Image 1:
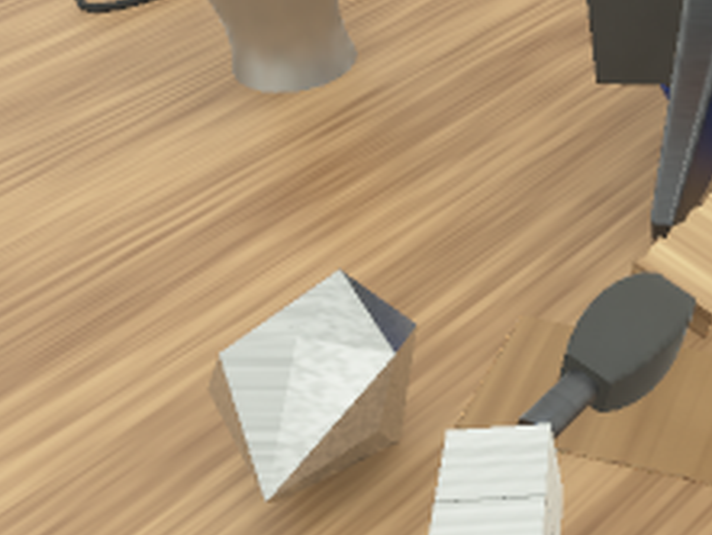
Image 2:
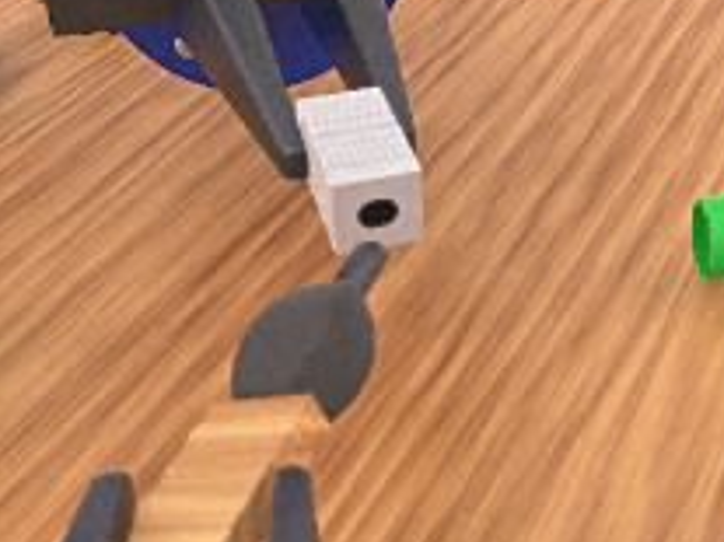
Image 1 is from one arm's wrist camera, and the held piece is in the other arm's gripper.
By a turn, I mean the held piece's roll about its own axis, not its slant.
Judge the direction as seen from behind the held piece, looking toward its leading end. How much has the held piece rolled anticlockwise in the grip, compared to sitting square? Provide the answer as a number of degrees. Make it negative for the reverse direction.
+21

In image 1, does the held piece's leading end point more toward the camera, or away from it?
toward

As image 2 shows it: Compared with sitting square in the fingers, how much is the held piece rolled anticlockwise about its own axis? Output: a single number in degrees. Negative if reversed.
+21
